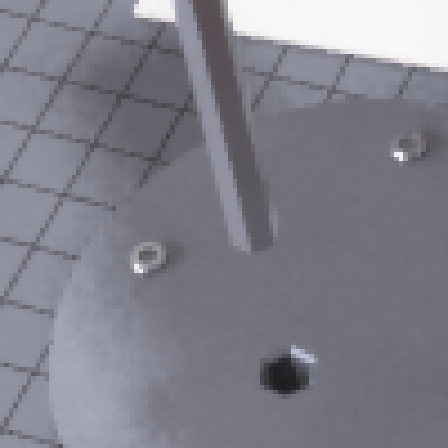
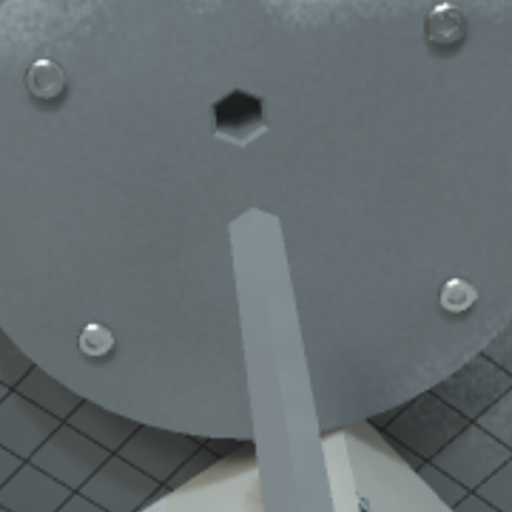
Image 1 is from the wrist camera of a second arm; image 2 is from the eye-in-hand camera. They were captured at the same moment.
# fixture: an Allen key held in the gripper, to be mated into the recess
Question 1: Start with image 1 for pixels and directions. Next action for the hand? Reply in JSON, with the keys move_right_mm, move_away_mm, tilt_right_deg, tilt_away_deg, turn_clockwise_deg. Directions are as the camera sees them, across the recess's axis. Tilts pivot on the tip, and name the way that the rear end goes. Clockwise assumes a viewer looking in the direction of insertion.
{"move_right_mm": 0.0, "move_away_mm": 0.2, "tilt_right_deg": 0, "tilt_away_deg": 0, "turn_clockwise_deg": 0}
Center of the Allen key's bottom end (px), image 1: (255, 236)
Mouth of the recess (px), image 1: (287, 371)
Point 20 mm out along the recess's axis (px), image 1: (261, 260)
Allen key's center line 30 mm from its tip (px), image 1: (209, 42)
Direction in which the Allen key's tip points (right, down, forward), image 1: [0.06, 0.63, 0.78]
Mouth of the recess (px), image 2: (239, 117)
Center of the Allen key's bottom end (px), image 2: (254, 231)
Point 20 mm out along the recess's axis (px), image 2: (253, 208)
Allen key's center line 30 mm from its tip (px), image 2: (287, 439)
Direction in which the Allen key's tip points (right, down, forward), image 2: [0.00, -0.49, 0.87]
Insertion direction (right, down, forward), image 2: [0.00, -0.49, 0.87]
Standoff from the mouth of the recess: 24.3 mm
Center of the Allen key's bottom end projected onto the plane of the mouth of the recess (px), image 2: (237, 118)
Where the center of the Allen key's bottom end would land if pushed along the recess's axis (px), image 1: (288, 373)
